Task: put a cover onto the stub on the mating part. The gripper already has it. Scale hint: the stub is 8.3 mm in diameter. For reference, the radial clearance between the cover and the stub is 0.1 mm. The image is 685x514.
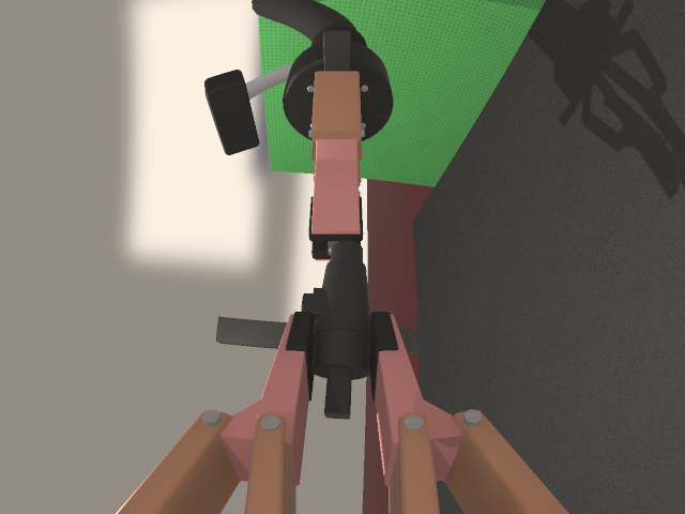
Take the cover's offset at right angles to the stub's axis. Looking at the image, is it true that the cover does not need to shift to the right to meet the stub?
Yes

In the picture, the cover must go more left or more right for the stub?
More left

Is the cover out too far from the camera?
No

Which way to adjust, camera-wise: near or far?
Far.

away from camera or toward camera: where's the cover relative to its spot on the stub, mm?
toward camera, 7.4 mm

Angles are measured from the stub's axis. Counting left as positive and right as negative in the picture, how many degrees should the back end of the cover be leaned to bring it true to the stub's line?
-3°
